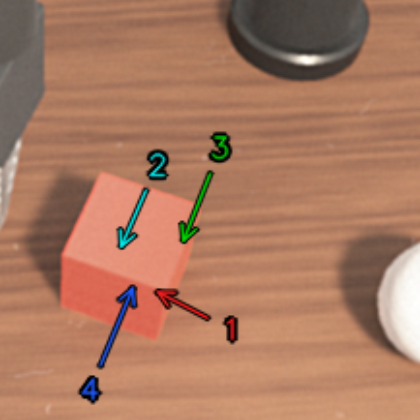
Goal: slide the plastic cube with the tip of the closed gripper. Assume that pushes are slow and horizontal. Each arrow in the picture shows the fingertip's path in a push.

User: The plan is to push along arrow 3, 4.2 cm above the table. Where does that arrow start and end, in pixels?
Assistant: From (210, 173) to (183, 240)

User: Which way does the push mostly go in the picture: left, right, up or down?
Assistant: down

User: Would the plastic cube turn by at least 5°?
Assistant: Yes.
